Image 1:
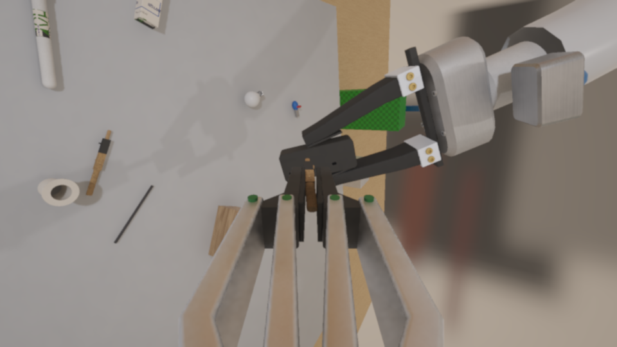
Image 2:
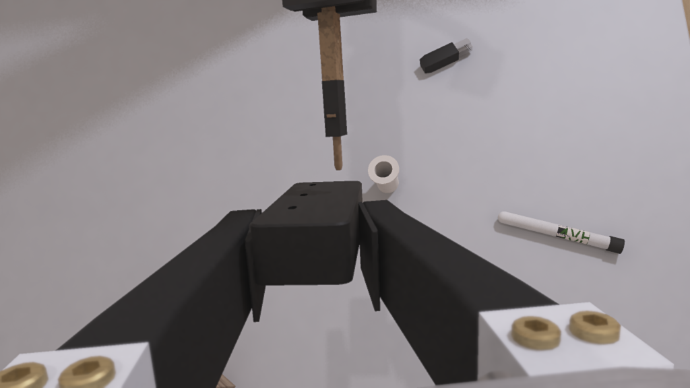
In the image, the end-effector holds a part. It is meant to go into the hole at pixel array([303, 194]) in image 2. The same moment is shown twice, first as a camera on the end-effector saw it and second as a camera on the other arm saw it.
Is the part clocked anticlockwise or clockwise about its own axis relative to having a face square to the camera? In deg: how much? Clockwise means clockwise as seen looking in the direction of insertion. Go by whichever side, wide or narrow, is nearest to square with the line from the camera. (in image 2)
Unclear from this view: somewhere between 36° clockwise and 5° anticlockwise. A closer look or another angle would help.
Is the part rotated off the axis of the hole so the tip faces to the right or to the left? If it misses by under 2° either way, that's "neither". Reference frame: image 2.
neither
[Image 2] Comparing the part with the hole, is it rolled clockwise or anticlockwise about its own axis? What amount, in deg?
Unclear from this view: probably between 37° clockwise and 4° anticlockwise. I'd look again from closer, or from another side.
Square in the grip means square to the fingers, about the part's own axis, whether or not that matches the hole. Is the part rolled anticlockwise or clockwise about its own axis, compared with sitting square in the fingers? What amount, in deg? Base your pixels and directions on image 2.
Hard to tell from this view: probably between 11° clockwise and 30° anticlockwise. A closer look or another angle would help.
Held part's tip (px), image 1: (307, 159)
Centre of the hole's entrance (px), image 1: (312, 168)
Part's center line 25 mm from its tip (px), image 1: (308, 170)
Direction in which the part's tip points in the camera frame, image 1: [-0.04, -0.39, 0.92]
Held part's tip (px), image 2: (338, 169)
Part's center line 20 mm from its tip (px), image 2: (334, 107)
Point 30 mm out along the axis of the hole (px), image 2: (297, 101)
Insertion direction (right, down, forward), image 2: [0.05, 0.98, 0.19]
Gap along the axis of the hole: 7.6 mm
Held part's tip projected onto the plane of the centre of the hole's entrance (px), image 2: (340, 192)
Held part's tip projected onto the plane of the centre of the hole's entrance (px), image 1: (307, 156)
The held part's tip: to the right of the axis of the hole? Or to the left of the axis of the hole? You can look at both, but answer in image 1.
Left
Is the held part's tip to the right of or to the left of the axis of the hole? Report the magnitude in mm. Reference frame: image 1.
3.8 mm left
